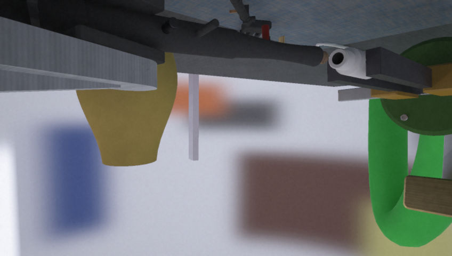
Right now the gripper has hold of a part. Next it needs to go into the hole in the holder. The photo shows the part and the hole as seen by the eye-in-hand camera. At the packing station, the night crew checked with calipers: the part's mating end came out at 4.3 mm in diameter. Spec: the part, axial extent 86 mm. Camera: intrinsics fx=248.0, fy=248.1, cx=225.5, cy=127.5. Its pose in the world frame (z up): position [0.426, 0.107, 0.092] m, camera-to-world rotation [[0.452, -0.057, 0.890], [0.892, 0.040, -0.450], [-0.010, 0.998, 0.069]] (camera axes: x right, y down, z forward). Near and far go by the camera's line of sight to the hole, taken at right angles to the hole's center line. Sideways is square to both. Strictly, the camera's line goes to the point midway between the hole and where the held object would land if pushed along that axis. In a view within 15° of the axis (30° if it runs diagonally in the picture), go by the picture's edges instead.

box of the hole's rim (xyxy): [331, 52, 343, 64]
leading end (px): [323, 57]
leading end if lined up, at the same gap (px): [321, 53]

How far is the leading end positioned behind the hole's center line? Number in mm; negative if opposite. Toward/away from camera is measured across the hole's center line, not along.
-1.3

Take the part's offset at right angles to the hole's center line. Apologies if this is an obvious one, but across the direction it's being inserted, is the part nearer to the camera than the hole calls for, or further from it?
nearer
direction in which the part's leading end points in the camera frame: [0.82, -0.08, 0.57]
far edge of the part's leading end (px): [318, 56]

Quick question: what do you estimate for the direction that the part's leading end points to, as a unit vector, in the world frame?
[0.88, 0.47, -0.05]

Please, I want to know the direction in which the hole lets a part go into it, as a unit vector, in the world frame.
[0.91, 0.41, 0.00]

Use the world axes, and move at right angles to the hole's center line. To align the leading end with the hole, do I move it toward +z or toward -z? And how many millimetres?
-z, 1.5 mm
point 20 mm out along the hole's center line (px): [307, 49]

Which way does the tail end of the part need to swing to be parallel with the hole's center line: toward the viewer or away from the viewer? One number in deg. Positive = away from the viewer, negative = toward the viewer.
-2

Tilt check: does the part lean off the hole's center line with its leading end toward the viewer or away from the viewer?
toward

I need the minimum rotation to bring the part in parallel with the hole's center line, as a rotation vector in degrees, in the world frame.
[1, -2, -4]
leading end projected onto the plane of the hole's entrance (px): [339, 62]

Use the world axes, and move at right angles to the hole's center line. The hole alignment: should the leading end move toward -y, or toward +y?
-y
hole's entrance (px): [337, 58]
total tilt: 4°
